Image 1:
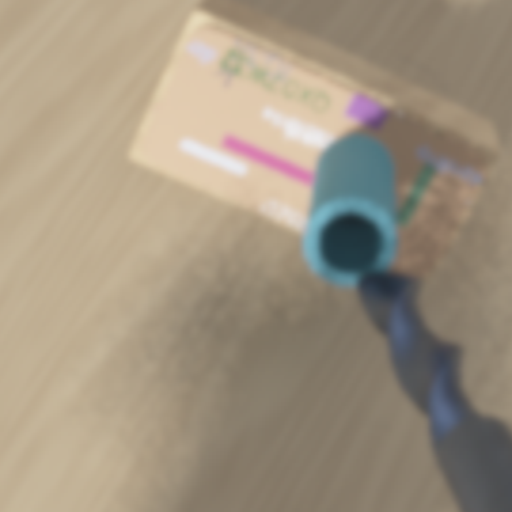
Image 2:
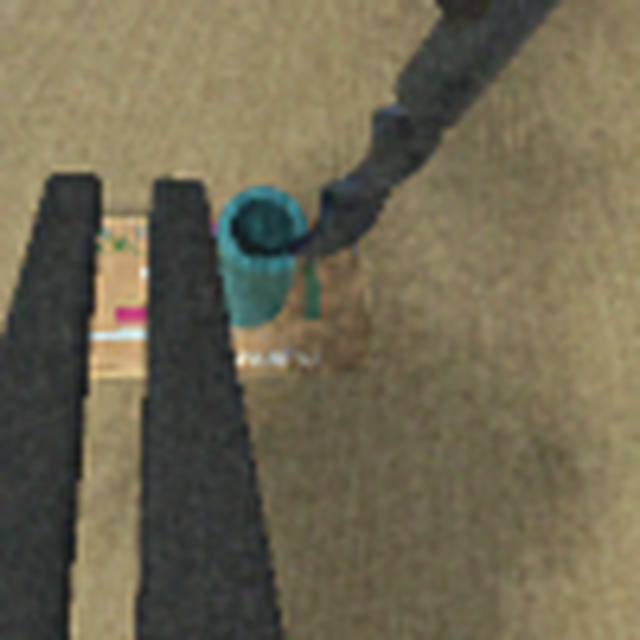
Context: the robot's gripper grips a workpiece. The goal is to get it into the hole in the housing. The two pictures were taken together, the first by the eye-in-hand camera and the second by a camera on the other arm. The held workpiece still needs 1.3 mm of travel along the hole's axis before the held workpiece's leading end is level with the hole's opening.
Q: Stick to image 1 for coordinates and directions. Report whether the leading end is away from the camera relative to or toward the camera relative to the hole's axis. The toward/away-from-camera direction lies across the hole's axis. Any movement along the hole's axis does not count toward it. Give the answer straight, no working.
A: away
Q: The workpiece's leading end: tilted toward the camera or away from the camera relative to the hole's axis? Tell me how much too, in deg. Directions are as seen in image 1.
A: 0°
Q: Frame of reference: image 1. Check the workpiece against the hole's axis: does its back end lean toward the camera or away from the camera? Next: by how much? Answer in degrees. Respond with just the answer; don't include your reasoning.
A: 0°
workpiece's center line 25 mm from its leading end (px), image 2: (351, 198)
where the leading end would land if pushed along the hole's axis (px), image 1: (387, 281)
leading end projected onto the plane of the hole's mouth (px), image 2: (313, 248)
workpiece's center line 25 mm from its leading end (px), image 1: (415, 336)
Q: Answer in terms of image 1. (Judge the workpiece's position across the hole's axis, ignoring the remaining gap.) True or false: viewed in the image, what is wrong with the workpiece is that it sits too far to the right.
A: True
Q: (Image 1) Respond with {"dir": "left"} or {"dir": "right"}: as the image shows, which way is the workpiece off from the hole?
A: {"dir": "right"}
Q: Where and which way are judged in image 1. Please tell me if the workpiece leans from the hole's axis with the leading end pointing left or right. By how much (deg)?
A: 11° left
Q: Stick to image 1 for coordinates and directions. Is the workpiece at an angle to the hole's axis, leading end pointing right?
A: no
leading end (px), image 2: (314, 247)
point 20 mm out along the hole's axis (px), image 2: (271, 197)
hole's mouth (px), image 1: (350, 243)
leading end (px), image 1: (387, 284)
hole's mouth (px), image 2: (262, 229)
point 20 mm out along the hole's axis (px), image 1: (348, 281)
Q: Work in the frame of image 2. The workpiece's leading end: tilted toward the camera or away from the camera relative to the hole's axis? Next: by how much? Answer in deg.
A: 7° toward
